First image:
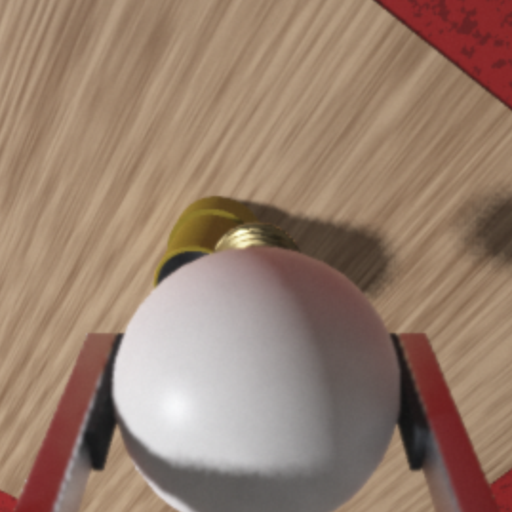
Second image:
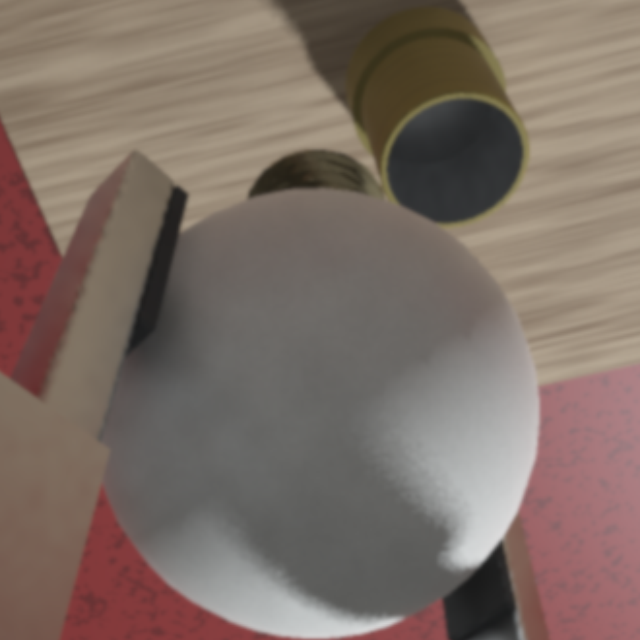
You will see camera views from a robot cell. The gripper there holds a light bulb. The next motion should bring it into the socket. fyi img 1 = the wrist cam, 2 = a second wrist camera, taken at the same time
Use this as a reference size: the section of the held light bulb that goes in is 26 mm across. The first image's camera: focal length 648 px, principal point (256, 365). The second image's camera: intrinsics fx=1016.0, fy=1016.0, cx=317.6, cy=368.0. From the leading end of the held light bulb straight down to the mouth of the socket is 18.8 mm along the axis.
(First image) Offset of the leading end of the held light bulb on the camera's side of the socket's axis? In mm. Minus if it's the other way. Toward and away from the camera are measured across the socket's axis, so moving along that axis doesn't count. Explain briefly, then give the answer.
The first image: leading end at (256, 263), socket at (198, 289)
The second image: leading end at (315, 213), socket at (454, 163)
Let g be the gap along the axis, d the offset away from the first image's camera, and s the offset to the right in the first image
s ≈ 13.8 mm
In the first image it looks -13.4 mm out along the axis: 0.51 g + 0.86 d - 0.05 s = -13.4
In the second image it looks -26.0 mm across the axis (right is positive): 1.0 d + 0.01 s = -26.0
Solving: g = 19.2 mm, d = -26.1 mm
Answer: 26.1
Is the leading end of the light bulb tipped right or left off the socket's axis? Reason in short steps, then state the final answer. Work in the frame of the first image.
Leading end at (256, 263)
50 mm back along its center line: (256, 362)
If it were straight, that would be at (226, 363)
The difference has a component of 27.4 px right
At about 4.58 px/mm, that's 27.4 / 4.58 = 6.0 mm
Its tail end leans asin(6.0 / 50) = 7° that way, so its leading end points left
Answer: Left
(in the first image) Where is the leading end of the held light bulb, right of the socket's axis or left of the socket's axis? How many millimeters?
Right, 13.8 mm
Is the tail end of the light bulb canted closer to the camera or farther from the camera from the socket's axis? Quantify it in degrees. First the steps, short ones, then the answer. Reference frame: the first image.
Leading end at (256, 263)
50 mm back along its center line: (256, 362)
If it were straight, that would be at (226, 363)
The difference has a component of 10.2 px closer to the camera
At about 3.74 px/mm, that's 10.2 / 3.74 = 2.7 mm
Its tail end leans asin(2.7 / 50) = 3° that way, so its leading end points farther from the camera
Answer: Closer, 3 deg
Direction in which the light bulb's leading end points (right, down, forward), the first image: [0.00, -0.56, 0.83]
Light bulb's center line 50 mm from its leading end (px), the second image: (315, 370)
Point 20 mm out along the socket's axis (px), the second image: (477, 215)
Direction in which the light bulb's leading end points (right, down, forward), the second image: [0.00, -0.56, 0.83]
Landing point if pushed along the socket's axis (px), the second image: (306, 163)
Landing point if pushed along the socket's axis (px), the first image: (265, 236)
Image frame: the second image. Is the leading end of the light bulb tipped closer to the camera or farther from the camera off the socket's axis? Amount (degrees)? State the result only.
Farther, 6 deg
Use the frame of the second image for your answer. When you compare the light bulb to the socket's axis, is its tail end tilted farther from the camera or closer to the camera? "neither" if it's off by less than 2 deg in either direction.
Closer
